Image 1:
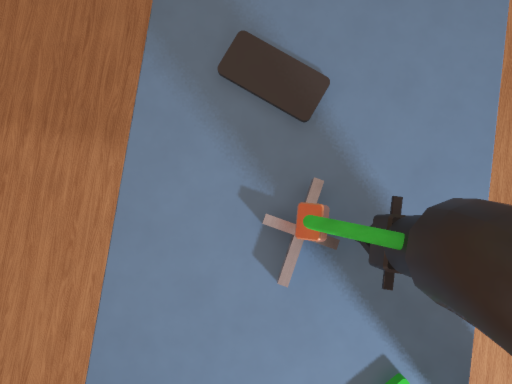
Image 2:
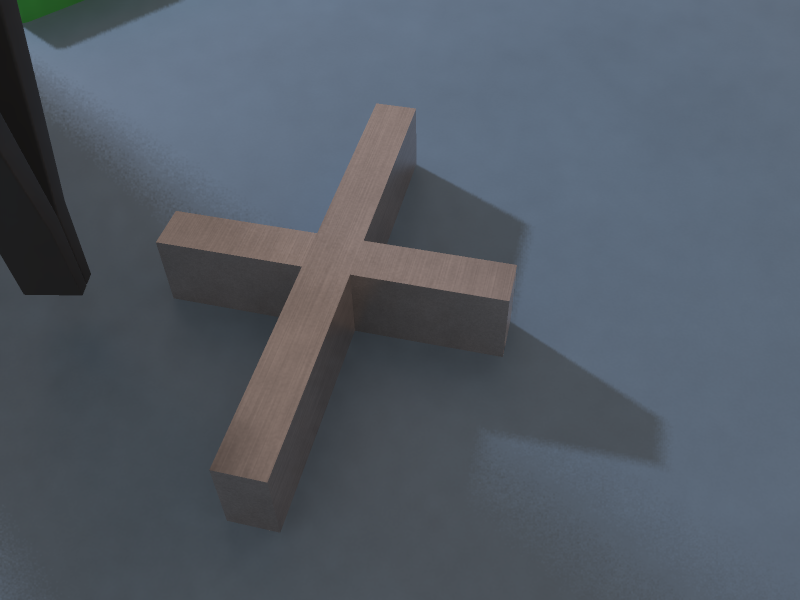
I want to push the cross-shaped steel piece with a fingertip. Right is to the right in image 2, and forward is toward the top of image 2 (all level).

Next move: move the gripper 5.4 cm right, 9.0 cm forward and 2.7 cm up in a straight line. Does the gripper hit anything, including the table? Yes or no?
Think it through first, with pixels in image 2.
Path of the gripper's tip: (57, 283) to (258, 40)
Height above the table: 1.3 cm to 4.0 cm
Nothing is in the way.
Answer: No
